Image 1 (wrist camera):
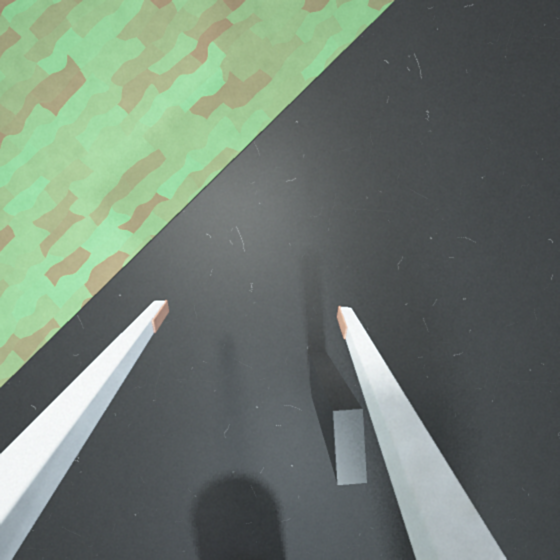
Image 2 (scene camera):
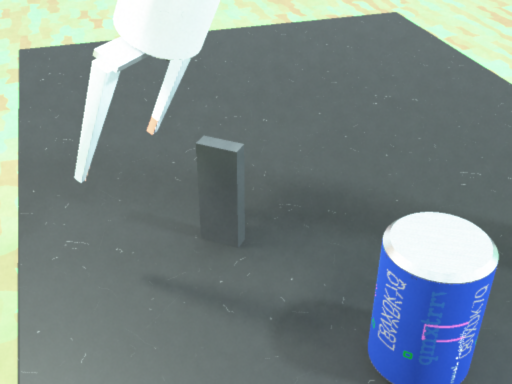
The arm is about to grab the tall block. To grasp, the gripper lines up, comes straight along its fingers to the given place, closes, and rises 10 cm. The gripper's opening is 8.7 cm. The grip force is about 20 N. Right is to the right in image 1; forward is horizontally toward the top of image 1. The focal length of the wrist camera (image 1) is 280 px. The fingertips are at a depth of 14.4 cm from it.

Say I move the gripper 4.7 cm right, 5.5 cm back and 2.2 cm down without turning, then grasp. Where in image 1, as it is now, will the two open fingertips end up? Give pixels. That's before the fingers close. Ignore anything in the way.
(263, 392) and (406, 396)

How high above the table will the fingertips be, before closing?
7.6 cm

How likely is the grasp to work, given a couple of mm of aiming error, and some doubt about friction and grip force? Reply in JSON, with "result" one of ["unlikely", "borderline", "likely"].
{"result": "likely"}

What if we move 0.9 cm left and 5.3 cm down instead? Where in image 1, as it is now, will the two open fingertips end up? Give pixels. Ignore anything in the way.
(183, 296) and (307, 300)

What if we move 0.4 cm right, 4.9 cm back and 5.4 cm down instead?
(204, 364) and (326, 368)

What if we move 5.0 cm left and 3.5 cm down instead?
(109, 299) and (246, 304)

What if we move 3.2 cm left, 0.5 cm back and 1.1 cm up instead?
(91, 318) and (275, 325)
